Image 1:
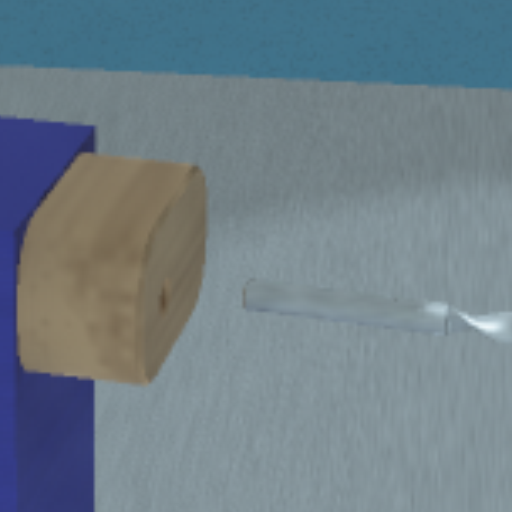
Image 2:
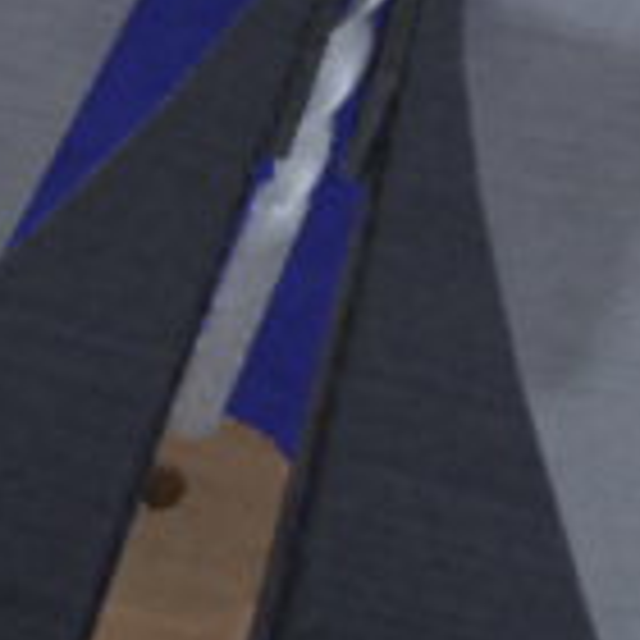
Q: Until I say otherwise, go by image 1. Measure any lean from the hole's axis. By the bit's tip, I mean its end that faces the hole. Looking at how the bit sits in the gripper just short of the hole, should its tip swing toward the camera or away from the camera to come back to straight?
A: Its tip should swing 2° toward the camera.
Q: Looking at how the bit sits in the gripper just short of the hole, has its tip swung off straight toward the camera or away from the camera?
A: Its tip has swung 2° away from the camera.
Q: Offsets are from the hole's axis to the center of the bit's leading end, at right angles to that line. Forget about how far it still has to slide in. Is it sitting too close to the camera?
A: Yes
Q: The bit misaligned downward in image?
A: No
